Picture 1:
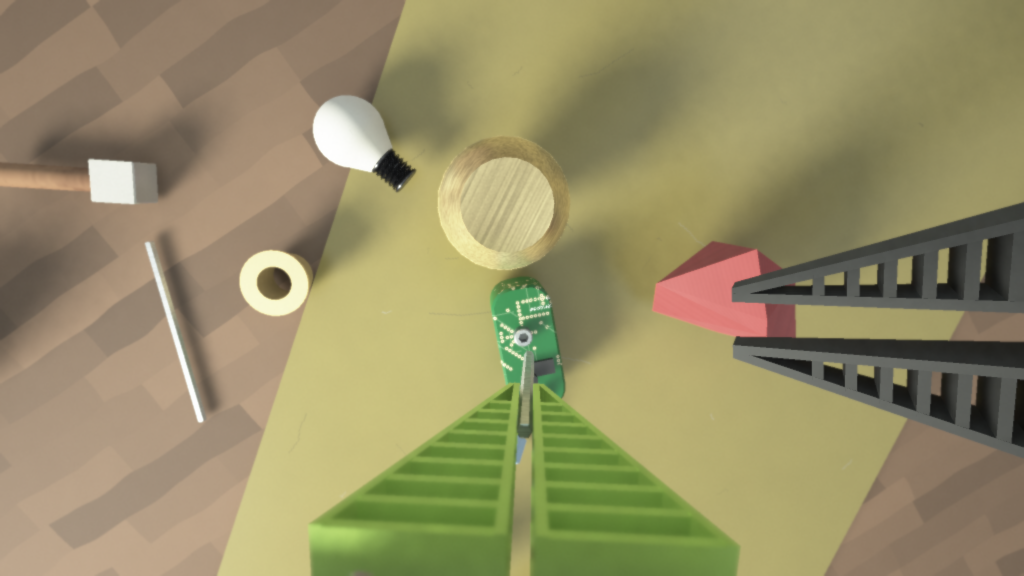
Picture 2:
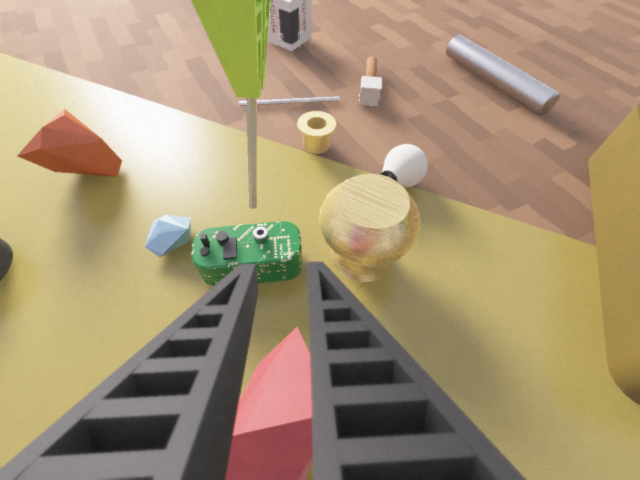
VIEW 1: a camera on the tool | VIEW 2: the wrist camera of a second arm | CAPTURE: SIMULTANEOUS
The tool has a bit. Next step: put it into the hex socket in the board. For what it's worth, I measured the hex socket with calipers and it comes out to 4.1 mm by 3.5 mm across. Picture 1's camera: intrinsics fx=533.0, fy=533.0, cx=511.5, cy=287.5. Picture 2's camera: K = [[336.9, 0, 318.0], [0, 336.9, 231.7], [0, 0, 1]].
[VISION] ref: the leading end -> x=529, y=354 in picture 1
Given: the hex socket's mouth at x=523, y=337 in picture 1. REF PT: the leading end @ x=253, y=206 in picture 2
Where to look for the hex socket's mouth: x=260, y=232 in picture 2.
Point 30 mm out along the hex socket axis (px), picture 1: x=532, y=363
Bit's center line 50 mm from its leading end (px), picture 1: x=526, y=395
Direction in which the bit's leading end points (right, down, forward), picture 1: [0.05, -0.08, 1.00]
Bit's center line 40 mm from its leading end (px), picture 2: x=251, y=121
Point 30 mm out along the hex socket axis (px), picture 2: x=250, y=188
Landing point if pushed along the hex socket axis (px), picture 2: x=259, y=232
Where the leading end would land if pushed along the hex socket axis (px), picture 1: x=523, y=339
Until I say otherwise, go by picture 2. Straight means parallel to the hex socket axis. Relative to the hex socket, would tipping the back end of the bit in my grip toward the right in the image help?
No
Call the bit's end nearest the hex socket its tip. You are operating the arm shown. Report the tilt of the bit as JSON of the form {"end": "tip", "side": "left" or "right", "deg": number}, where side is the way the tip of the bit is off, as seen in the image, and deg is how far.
{"end": "tip", "side": "left", "deg": 8}
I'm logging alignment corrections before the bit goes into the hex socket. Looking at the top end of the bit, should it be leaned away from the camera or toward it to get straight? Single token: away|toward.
toward
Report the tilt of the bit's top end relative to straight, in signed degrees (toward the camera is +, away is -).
-4°
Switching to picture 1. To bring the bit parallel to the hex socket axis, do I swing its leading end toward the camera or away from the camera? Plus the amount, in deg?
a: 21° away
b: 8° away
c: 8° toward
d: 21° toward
c
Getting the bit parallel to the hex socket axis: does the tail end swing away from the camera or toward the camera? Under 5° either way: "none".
Away
